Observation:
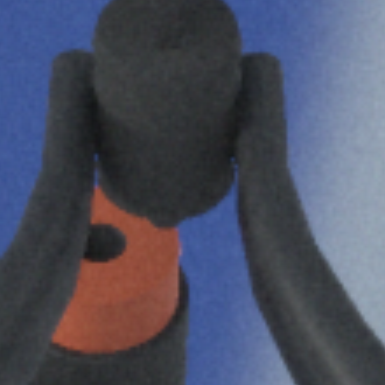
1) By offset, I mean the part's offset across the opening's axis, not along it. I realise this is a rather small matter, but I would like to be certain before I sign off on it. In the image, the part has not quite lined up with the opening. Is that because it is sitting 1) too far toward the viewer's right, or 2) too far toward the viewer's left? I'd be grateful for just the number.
1
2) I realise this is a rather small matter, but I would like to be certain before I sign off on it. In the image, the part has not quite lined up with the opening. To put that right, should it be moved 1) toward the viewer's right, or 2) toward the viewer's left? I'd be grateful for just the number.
2
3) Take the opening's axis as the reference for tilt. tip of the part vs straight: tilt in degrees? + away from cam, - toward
+2°
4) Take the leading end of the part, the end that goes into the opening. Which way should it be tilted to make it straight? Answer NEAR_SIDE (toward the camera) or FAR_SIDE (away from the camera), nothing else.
NEAR_SIDE
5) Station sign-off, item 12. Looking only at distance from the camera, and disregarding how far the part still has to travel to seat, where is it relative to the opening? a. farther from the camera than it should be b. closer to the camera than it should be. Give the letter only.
b
